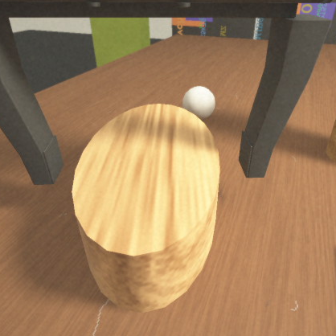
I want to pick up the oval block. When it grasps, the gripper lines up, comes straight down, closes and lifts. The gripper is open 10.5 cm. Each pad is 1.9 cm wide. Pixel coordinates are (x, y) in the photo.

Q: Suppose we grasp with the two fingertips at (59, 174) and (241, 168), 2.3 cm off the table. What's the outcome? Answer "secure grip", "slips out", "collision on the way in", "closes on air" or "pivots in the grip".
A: secure grip
